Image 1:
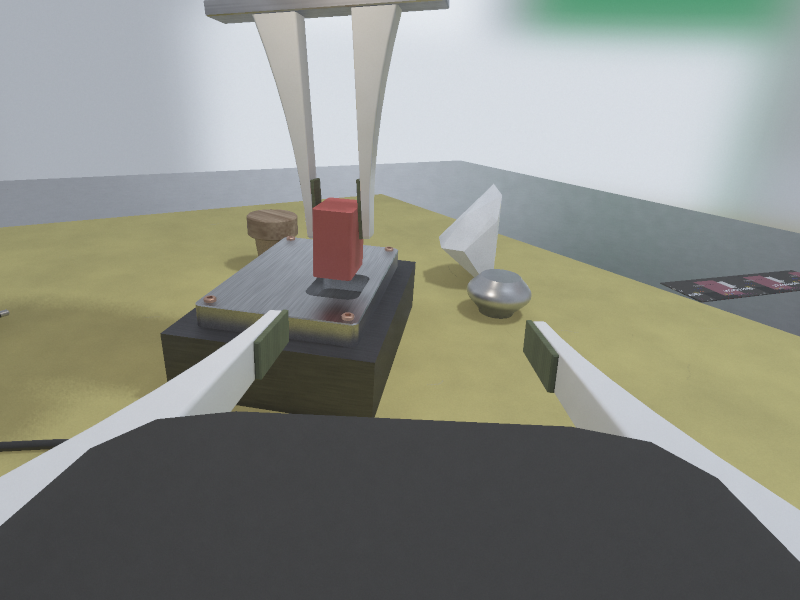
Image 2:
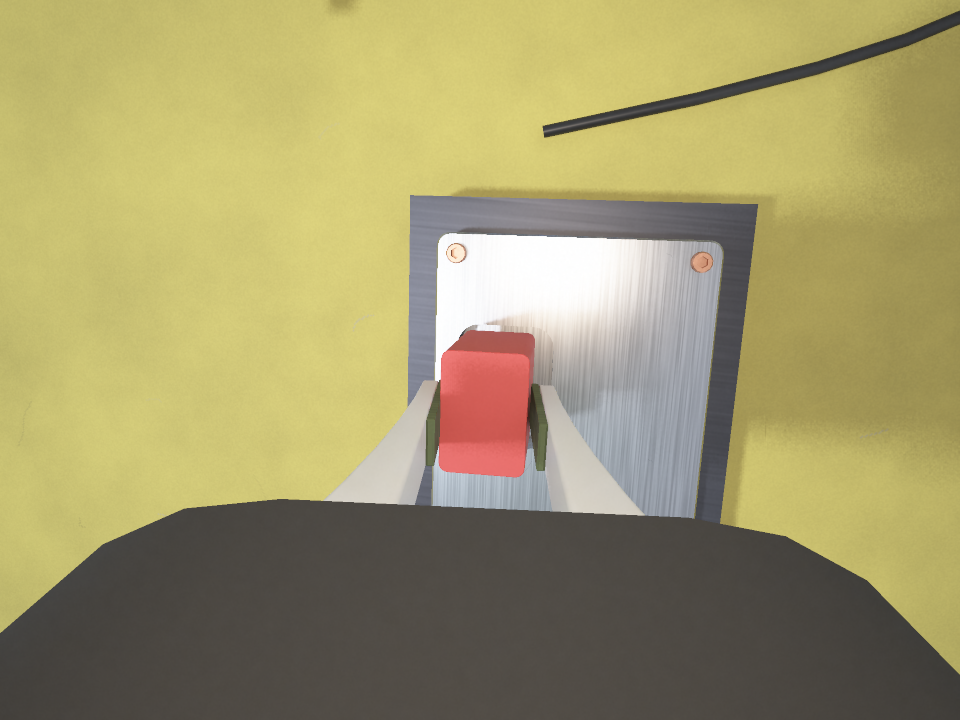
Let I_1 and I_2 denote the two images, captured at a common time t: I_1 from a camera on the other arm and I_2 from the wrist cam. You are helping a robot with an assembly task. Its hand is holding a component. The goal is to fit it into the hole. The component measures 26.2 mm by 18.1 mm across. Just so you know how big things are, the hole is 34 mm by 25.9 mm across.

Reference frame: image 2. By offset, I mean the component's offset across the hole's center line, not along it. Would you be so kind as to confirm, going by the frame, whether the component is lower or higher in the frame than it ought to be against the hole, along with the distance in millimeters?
Higher, 4 mm

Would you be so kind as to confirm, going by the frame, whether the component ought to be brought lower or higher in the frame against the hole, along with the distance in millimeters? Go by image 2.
Lower, 4 mm

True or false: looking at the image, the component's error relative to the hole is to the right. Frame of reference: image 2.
False
